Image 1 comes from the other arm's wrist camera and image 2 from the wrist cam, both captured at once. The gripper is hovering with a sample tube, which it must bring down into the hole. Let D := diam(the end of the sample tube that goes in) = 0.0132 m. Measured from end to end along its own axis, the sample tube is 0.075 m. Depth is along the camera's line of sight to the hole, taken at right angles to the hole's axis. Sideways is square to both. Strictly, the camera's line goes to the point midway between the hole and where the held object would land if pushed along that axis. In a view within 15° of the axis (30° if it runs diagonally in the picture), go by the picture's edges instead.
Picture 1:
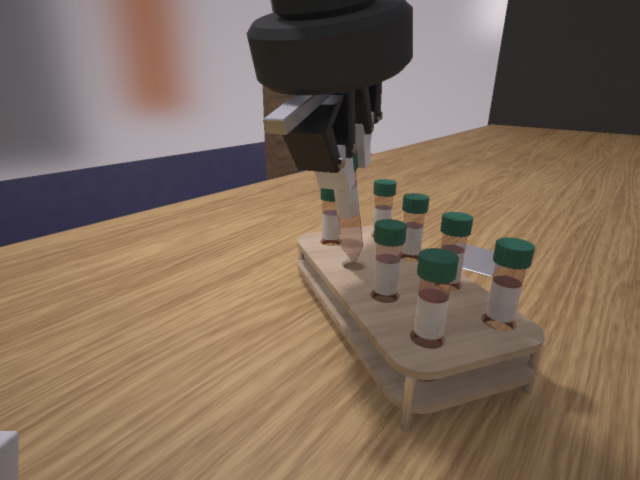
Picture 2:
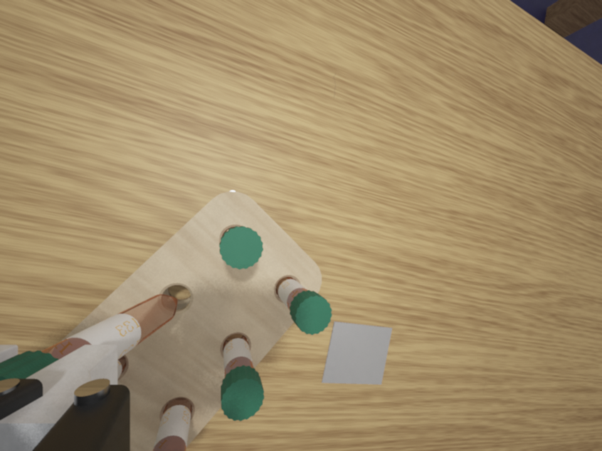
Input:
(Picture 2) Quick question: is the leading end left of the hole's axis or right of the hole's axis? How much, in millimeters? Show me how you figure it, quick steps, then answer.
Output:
Leading end at (174, 300), hole at (175, 299)
Gap along the axis ≈ 3.2 mm
Pushed straight in, it lands at (175, 298)
Its miss has a component of 0.4 px left
Scale that way ≈ 2.08 px/mm
Offset = 0.4 / 2.08 = 0.2 mm
=> 0.2 mm left
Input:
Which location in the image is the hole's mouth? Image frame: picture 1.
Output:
(354, 264)
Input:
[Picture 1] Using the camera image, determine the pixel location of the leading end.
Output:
(354, 260)
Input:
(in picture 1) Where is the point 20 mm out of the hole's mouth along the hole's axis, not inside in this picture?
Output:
(355, 235)
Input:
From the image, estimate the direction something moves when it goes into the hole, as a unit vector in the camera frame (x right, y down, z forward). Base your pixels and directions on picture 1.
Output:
[-0.01, 0.93, 0.38]
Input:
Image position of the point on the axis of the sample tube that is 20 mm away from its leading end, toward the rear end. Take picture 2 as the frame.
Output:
(150, 315)
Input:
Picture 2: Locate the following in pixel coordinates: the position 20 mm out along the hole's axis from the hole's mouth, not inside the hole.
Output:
(168, 313)
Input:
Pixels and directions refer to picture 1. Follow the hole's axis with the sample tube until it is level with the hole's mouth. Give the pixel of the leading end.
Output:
(353, 264)
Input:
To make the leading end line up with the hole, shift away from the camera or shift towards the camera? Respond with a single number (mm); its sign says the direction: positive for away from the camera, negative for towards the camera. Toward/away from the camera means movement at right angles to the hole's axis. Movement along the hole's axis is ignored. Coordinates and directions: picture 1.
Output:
0.1
